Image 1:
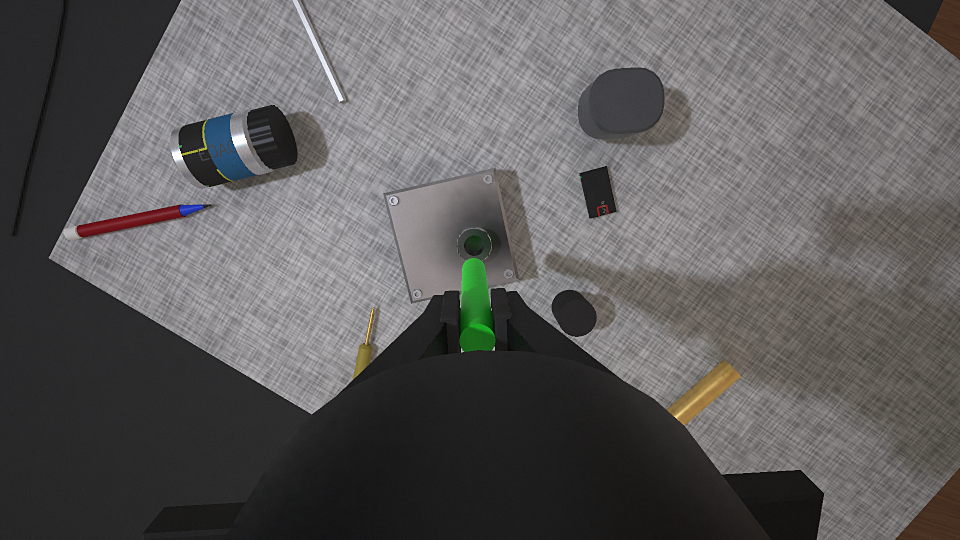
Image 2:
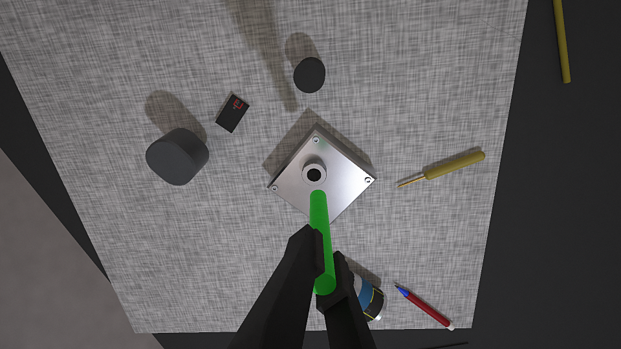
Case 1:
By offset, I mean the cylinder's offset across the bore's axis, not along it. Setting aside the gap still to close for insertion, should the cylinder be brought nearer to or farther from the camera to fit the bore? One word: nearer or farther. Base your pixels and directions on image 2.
farther
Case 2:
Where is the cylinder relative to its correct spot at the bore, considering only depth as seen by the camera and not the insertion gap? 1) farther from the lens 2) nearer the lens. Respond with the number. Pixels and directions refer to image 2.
2
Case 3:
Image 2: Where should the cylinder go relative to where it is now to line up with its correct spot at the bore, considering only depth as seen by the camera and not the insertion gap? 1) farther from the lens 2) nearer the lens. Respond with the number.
1
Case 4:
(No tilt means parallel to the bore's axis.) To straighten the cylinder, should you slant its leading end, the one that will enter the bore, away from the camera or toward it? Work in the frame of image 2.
toward
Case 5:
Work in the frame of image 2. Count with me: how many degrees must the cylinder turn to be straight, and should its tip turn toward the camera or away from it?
5 degrees, toward the camera.
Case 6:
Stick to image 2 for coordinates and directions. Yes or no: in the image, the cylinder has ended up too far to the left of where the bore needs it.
No
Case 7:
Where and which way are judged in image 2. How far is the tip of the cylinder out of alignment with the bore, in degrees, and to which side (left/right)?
3 degrees, left
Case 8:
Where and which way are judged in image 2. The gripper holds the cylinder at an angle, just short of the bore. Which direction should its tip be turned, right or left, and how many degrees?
Right, 3 degrees
